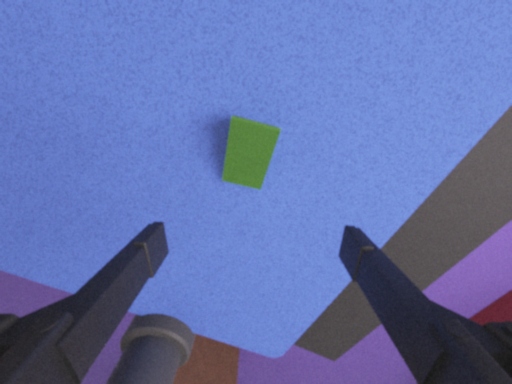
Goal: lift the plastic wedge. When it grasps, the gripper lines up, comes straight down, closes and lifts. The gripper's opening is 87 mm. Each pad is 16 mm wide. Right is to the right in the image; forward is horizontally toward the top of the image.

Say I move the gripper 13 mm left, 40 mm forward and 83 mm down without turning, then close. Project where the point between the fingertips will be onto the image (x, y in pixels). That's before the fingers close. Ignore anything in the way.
[238, 137]

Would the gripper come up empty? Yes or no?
No

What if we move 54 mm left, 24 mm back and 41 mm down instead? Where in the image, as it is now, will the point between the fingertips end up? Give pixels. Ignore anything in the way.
[181, 232]

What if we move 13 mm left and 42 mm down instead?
[236, 203]

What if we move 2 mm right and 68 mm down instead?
[258, 189]

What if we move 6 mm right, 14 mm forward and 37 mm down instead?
[263, 187]

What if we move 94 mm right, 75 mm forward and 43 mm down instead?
[423, 81]

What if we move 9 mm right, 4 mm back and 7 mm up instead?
[273, 255]
